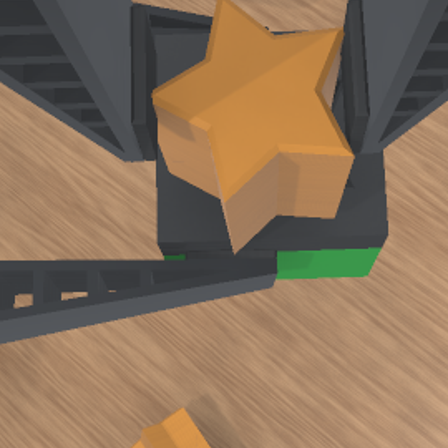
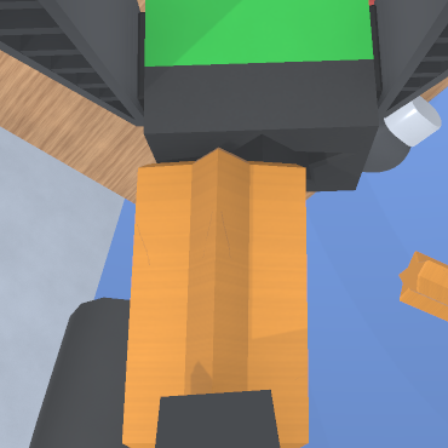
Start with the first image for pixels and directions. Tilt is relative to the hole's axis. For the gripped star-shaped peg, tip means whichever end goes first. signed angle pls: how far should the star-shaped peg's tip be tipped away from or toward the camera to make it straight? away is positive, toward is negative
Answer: -2°

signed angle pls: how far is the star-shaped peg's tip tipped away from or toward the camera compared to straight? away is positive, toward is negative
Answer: +2°

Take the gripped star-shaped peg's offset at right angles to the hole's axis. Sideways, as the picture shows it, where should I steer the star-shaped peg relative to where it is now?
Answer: Further right

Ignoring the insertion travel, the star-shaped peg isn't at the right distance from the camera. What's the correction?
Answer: Move it farther from the camera.

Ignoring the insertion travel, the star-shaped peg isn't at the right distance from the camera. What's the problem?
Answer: It's too close to the camera.
